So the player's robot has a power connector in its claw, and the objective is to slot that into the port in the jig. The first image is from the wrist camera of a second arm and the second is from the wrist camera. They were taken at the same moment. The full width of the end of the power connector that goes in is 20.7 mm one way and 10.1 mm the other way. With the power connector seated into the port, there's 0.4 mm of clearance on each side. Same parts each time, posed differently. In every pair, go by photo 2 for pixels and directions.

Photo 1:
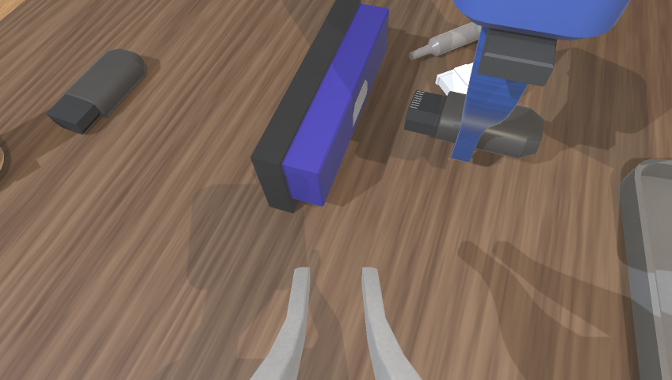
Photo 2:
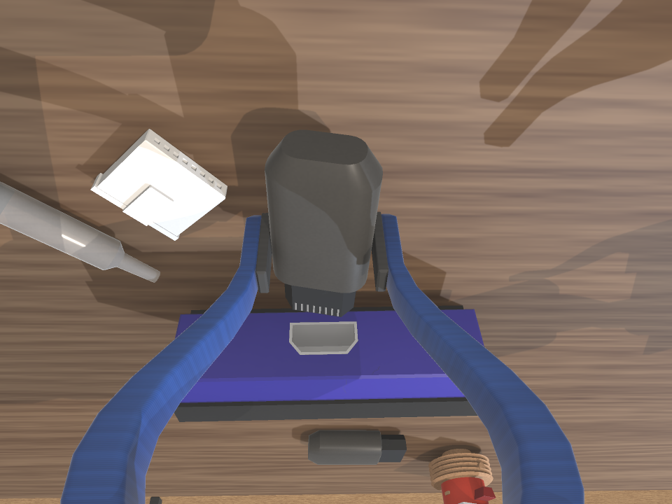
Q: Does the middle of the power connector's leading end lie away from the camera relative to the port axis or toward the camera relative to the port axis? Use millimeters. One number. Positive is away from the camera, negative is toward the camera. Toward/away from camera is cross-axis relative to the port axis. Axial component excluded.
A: -1.8
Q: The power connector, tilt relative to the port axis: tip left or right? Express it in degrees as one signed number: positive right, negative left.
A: -2
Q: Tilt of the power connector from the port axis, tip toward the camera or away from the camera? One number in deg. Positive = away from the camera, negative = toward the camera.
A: 1
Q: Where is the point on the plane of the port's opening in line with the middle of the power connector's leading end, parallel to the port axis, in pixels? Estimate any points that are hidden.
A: (321, 342)

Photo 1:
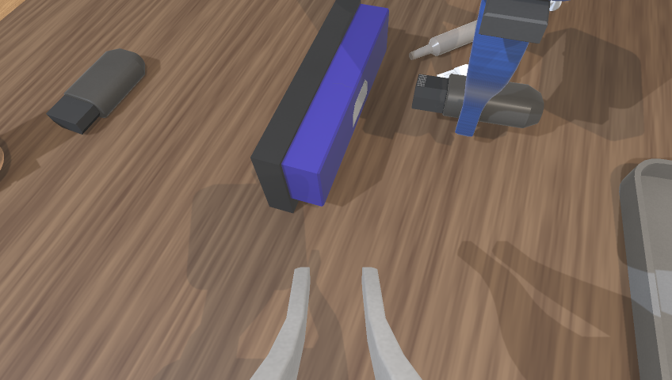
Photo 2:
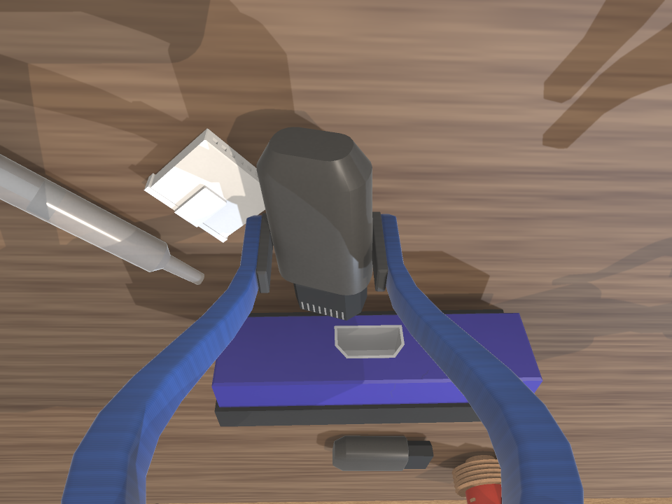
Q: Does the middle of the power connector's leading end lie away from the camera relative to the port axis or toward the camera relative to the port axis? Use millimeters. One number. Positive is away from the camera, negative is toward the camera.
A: -2.2
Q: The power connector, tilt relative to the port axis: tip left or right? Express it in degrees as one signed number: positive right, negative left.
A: 4
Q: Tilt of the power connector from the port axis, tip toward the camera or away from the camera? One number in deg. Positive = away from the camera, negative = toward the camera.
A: 0
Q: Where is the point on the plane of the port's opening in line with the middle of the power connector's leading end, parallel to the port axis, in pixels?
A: (328, 344)

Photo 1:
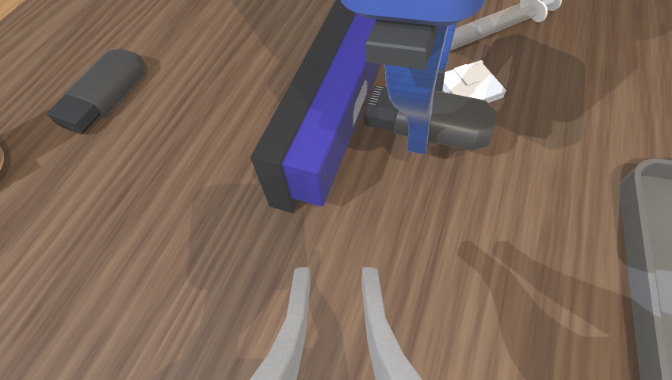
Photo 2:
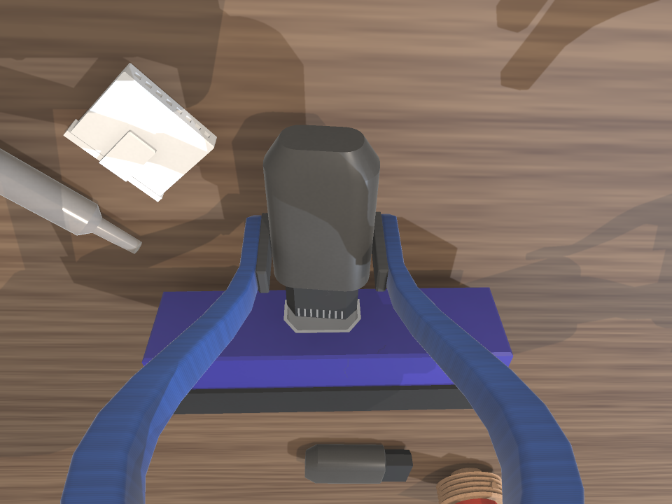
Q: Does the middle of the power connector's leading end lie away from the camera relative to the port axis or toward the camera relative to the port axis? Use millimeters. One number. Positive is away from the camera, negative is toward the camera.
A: -0.1
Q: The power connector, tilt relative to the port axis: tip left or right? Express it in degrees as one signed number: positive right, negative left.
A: 0
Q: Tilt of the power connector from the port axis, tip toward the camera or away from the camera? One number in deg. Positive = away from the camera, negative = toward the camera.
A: 1
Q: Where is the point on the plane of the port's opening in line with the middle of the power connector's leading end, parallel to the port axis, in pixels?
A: (322, 315)

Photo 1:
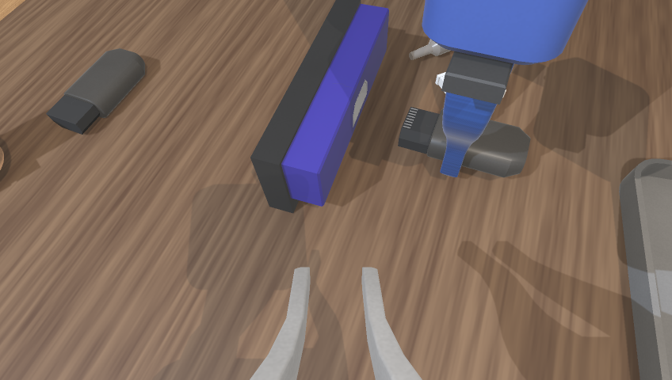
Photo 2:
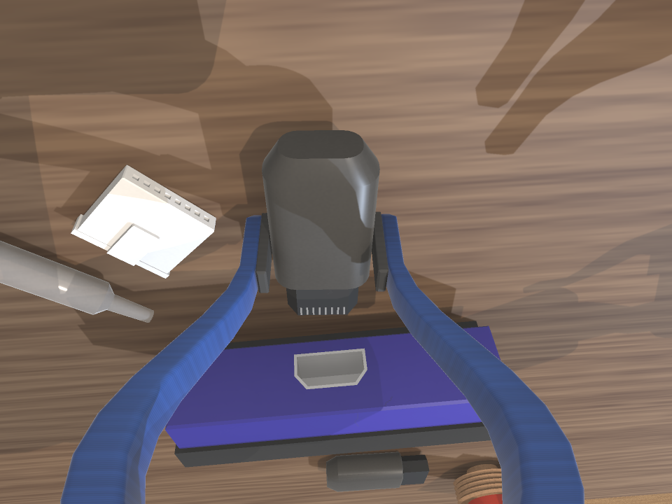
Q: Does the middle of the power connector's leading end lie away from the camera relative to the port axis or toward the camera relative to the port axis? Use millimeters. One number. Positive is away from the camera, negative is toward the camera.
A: 9.8
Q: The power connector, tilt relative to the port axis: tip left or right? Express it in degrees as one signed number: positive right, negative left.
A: -4
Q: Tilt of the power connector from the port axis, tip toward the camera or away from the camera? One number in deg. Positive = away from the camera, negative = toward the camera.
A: 1
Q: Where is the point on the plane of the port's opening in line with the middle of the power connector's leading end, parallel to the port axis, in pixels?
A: (327, 342)
